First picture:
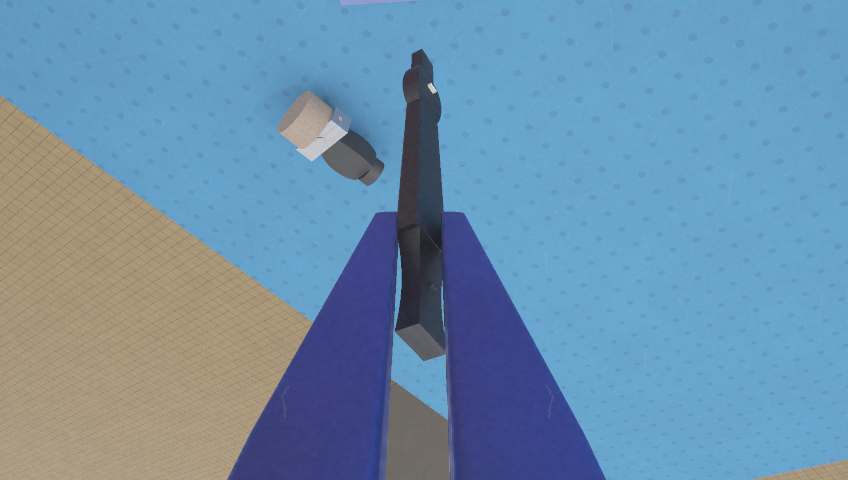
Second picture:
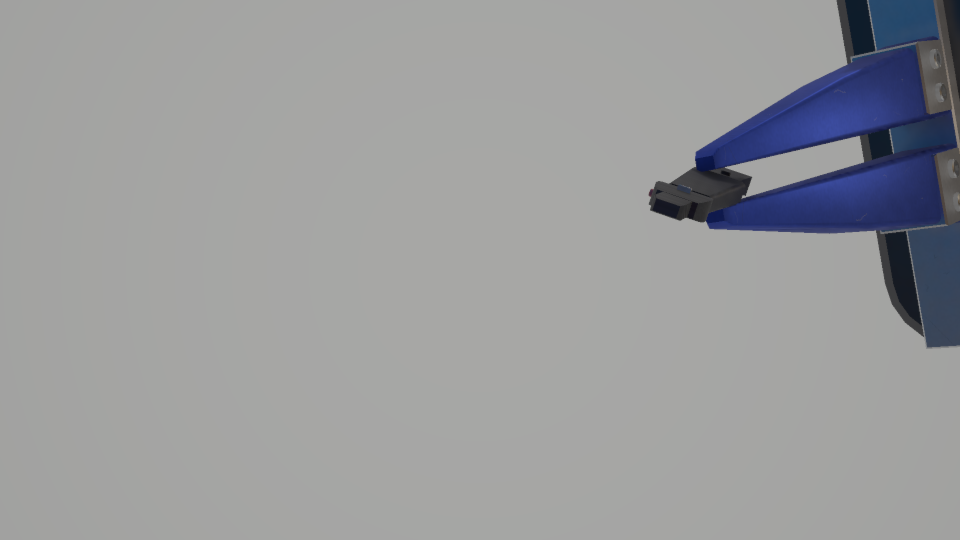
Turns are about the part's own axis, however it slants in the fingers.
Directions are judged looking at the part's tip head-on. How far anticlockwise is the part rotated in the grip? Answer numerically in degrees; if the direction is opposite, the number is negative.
-29
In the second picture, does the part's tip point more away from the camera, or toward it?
Toward
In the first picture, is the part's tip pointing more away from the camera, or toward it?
Away
